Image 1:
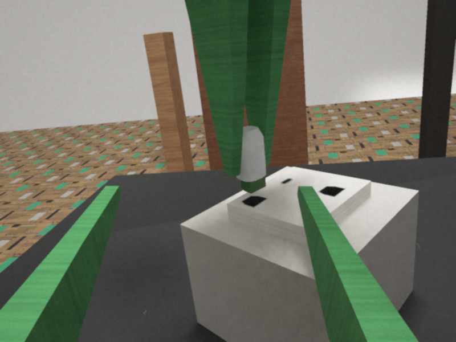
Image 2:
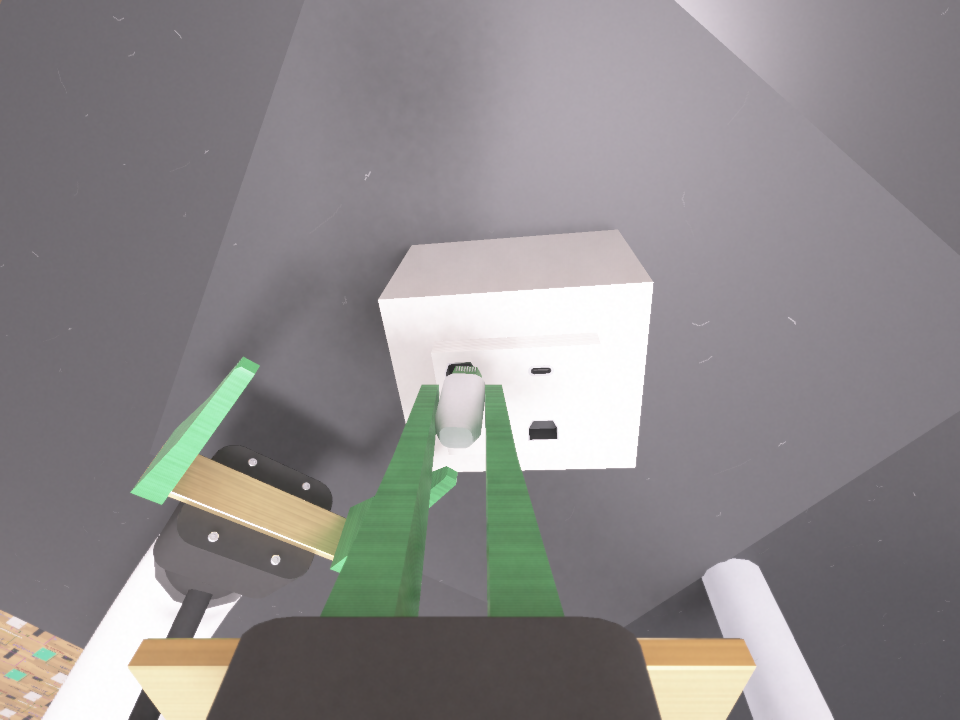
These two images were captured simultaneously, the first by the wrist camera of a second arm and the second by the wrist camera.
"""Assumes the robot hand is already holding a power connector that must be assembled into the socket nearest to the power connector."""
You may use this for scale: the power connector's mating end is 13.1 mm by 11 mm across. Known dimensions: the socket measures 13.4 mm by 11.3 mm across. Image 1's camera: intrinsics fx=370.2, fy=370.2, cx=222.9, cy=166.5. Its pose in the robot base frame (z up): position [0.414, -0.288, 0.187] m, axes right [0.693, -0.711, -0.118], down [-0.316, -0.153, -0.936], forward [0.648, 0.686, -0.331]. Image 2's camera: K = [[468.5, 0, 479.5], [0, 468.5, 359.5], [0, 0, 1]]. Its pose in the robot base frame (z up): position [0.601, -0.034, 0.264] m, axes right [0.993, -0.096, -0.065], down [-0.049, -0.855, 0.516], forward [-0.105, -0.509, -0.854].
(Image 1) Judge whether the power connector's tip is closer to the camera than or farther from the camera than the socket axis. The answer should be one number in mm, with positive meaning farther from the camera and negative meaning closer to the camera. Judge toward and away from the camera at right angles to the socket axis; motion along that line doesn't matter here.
4.7
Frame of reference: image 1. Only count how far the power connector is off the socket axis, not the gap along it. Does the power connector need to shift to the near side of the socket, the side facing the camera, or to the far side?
near
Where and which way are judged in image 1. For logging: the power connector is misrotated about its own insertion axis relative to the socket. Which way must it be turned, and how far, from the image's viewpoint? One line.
counterclockwise 5.5 degrees
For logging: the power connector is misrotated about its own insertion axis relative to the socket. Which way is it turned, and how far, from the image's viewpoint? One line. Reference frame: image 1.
clockwise 5.5 degrees
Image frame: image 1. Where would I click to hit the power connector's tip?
[252, 187]
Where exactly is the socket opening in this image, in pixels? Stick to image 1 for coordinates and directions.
[253, 200]
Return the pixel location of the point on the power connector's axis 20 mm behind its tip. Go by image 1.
[250, 158]
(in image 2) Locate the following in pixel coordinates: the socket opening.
[460, 374]
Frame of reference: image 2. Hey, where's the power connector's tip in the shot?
[466, 376]
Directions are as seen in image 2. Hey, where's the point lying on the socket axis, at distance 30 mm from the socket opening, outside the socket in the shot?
[453, 415]
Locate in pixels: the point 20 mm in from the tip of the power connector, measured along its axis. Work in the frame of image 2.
[461, 405]
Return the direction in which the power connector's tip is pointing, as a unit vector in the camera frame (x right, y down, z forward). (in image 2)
[0.08, -0.55, 0.83]
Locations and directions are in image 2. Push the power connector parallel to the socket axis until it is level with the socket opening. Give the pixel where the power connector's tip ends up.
[468, 368]
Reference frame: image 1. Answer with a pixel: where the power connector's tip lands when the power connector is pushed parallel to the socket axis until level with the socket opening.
[253, 197]
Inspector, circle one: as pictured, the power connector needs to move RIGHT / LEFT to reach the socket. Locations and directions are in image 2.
Left
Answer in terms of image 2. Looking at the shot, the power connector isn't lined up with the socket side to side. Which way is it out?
Right
